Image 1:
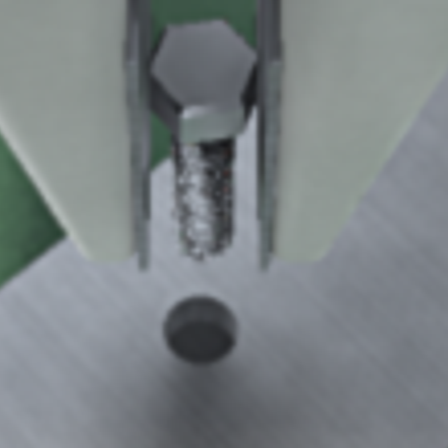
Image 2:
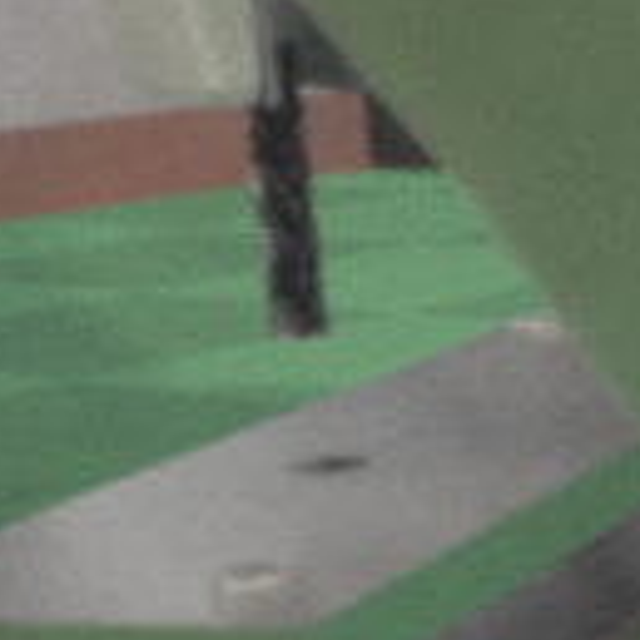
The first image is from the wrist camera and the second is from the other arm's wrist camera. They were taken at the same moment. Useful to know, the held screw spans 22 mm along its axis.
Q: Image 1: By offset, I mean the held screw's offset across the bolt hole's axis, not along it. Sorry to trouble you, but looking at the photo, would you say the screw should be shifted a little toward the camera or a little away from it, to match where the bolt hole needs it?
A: toward
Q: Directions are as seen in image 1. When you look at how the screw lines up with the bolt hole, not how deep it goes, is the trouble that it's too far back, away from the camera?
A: Yes
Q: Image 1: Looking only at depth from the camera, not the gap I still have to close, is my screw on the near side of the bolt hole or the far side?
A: It's on the far side.
